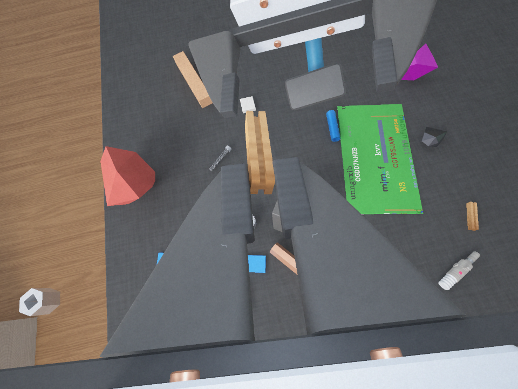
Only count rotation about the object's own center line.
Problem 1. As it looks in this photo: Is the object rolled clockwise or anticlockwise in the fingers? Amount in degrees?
11 degrees clockwise
